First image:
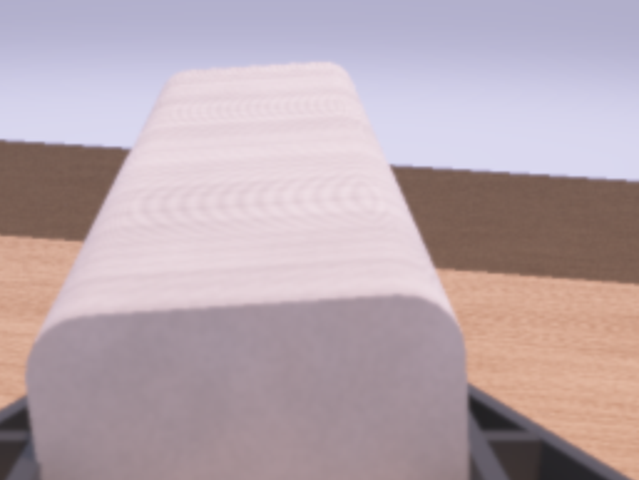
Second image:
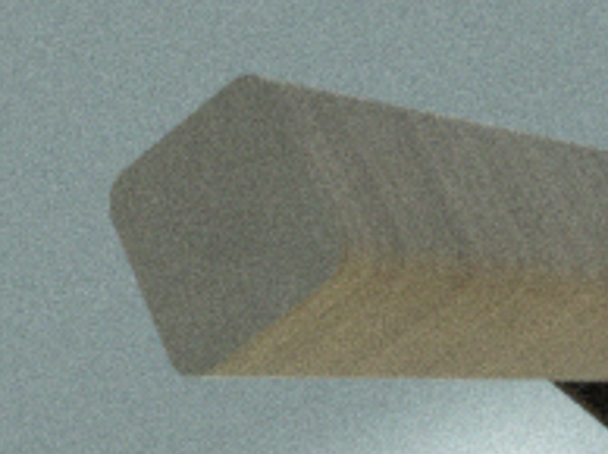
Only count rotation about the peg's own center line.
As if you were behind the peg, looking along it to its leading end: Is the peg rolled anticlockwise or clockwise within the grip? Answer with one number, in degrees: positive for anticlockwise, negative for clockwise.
4

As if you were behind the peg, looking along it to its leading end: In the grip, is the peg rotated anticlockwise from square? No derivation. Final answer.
Yes

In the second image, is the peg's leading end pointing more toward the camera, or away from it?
Toward

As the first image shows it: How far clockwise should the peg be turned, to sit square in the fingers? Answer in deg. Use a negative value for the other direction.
4
